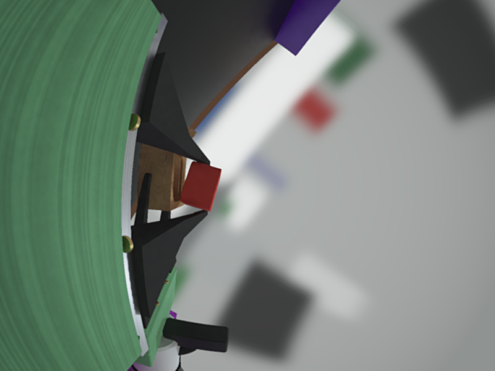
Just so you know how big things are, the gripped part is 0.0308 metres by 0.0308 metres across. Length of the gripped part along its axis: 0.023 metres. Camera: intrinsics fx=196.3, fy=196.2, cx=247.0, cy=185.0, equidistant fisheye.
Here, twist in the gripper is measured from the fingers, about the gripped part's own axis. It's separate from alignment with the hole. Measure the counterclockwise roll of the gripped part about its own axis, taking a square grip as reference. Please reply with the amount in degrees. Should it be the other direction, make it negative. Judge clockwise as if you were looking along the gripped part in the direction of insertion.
-11

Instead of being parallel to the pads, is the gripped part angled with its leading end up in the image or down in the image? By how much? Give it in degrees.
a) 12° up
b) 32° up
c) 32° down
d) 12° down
a

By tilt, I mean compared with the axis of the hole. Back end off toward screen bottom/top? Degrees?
Toward screen bottom, 12°

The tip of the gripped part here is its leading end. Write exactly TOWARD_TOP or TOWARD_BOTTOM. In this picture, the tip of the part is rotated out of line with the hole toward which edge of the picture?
TOWARD_TOP

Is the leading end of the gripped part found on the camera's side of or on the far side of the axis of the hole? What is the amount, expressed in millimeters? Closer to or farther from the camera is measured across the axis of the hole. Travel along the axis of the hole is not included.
Can't tell exactly from this view: probably between 8.0 mm to the camera's side and 7.0 mm to the far side. I'd look again from closer, or from another side.

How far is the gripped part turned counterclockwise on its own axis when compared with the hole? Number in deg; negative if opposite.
-11

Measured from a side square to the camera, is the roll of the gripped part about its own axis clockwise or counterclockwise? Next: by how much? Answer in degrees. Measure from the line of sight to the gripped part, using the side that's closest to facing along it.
9° clockwise

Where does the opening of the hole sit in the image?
(179, 176)

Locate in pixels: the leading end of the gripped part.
(187, 183)

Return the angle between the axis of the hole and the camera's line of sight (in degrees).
77

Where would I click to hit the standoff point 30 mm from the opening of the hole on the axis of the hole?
(219, 178)

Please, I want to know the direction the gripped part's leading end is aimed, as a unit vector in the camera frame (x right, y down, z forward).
[-0.95, -0.27, -0.12]

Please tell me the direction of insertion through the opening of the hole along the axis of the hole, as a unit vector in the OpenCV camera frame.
[-0.99, -0.06, -0.13]

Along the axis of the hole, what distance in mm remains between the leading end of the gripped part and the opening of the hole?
6.3 mm

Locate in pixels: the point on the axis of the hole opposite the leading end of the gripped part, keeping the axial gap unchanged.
(187, 176)

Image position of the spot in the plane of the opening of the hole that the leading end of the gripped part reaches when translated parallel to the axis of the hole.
(180, 183)

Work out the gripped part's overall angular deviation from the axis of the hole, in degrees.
12
